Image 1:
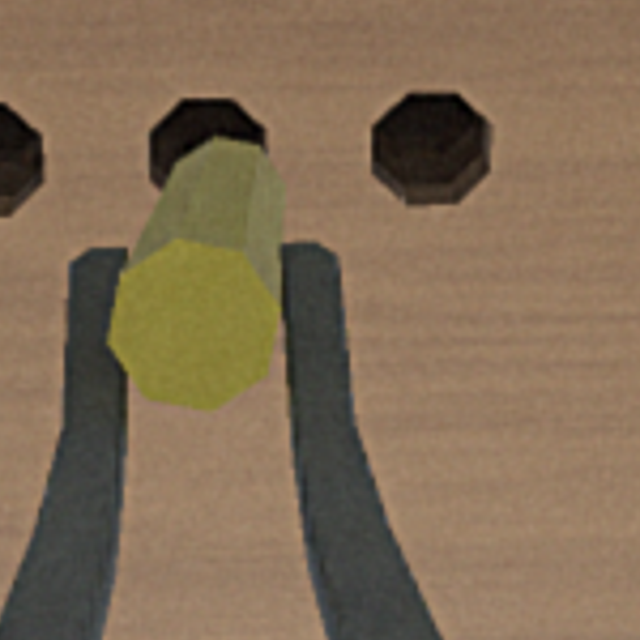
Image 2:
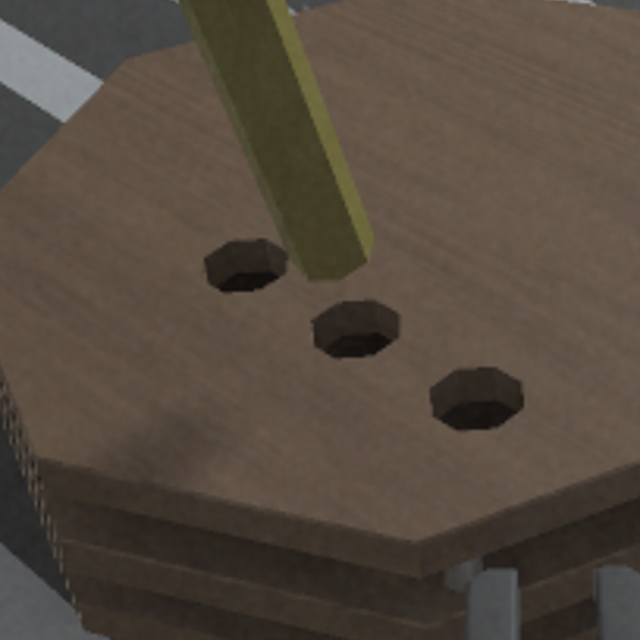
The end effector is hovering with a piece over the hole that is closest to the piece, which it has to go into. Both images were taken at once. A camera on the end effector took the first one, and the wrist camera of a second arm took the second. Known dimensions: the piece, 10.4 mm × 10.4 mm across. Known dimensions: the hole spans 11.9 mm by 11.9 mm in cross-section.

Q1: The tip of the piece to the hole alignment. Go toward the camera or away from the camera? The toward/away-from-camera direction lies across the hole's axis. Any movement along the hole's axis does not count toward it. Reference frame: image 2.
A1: toward
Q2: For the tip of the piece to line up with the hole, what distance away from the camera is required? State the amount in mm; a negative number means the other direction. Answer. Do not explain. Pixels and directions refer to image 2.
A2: -1
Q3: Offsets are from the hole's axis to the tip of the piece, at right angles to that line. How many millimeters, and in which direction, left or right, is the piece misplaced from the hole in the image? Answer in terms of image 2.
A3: 1 mm, left
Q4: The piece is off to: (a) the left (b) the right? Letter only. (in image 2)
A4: a
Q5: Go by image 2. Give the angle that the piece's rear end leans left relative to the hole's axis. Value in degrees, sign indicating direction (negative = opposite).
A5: 9
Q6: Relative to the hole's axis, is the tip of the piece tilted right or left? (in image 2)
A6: right
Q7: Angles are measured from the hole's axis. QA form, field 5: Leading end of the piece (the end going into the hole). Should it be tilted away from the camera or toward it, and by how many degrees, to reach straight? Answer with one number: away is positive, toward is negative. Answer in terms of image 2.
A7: -11°
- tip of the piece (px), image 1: (227, 195)
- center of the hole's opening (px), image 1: (207, 155)
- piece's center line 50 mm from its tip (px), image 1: (205, 279)
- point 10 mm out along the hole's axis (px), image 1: (208, 190)
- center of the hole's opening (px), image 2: (355, 328)
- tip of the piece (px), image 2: (332, 249)
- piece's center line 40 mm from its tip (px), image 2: (241, 23)
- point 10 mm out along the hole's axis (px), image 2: (346, 269)
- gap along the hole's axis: 13 mm
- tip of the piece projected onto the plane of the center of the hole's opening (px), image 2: (343, 325)
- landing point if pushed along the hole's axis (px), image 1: (224, 150)
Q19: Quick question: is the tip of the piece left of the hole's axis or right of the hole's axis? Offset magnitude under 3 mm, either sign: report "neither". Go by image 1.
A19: neither
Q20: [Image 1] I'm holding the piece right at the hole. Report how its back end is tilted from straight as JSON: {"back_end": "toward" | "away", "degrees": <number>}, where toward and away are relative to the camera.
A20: {"back_end": "toward", "degrees": 14}
